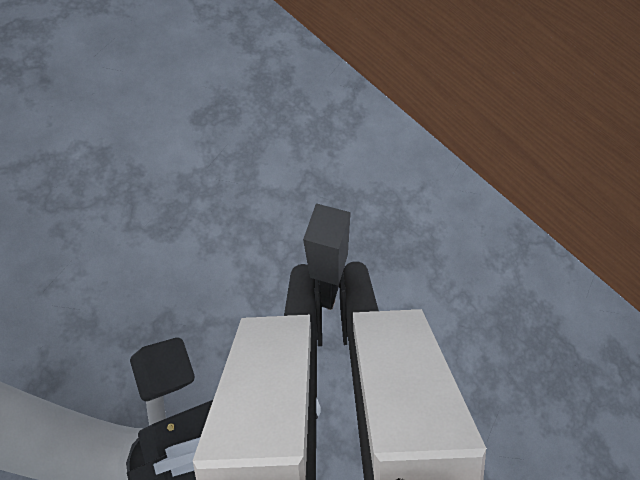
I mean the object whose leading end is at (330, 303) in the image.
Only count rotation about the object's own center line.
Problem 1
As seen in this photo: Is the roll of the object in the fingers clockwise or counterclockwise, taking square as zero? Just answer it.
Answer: clockwise

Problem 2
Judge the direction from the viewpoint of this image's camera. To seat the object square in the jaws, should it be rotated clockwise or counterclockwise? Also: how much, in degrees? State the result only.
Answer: counterclockwise, 19.6°

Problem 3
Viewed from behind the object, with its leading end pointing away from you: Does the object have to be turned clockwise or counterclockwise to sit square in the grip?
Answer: counterclockwise

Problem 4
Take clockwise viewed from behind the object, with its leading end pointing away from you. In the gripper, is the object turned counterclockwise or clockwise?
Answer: clockwise
